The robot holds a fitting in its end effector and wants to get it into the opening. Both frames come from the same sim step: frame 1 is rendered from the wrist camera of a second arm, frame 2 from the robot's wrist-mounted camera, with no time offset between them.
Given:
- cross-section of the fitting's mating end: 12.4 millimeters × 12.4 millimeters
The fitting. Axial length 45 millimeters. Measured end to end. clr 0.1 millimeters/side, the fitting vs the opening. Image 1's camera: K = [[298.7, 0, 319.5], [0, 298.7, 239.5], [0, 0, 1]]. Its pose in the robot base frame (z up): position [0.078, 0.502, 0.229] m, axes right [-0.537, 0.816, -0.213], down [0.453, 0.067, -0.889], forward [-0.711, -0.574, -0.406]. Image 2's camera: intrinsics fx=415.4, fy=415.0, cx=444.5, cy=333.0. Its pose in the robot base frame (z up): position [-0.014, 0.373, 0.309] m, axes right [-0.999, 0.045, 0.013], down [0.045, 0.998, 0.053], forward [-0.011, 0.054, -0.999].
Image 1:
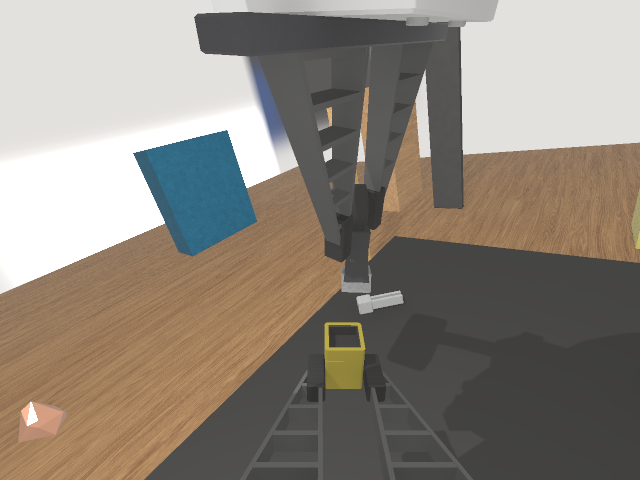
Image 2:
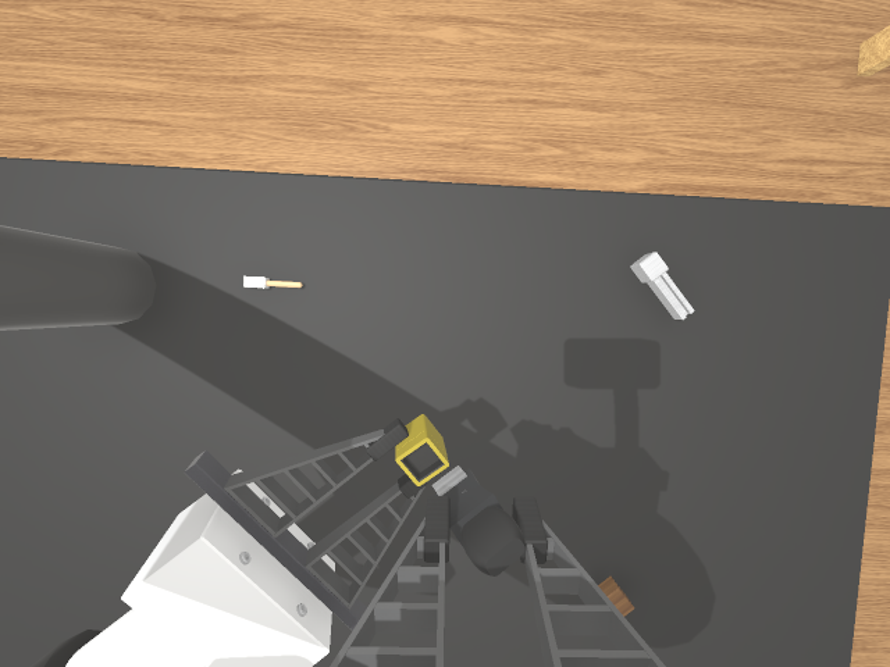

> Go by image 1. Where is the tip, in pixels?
(355, 287)
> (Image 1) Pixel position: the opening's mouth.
(344, 335)
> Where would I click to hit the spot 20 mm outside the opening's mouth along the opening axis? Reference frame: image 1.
(345, 299)
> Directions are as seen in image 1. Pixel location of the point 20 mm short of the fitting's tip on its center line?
(356, 243)
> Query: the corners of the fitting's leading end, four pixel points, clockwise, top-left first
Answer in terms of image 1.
(342, 282), (368, 283), (369, 292), (342, 292)
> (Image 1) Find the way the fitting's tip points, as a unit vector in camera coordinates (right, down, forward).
[0.00, 0.98, 0.21]
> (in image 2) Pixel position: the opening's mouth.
(422, 462)
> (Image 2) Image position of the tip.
(452, 486)
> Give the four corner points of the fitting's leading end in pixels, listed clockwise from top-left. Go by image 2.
(432, 484), (457, 465), (472, 488), (447, 507)
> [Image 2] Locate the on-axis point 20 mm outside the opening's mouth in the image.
(426, 490)
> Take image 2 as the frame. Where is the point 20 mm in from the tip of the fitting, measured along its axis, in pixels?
(472, 512)
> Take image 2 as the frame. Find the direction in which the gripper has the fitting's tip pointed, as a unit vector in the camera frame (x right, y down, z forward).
[-0.31, -0.09, 0.95]
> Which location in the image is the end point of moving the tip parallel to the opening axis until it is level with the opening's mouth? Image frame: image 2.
(446, 459)
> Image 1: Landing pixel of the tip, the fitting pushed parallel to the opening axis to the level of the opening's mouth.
(353, 322)
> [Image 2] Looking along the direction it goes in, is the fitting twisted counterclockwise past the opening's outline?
No.
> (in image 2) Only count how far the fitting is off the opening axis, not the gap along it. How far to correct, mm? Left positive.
10 mm
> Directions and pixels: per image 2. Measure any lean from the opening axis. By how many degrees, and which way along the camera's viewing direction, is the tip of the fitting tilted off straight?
6° away from the camera
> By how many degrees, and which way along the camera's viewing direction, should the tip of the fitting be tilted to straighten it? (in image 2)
6° toward the camera
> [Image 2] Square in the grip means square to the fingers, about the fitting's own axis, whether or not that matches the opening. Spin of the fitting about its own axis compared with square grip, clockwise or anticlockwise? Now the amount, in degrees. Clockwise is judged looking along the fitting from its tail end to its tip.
32 degrees anticlockwise
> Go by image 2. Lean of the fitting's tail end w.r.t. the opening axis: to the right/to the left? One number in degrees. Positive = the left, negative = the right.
-12
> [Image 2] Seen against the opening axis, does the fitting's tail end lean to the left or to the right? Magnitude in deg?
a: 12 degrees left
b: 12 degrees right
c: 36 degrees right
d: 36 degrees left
b
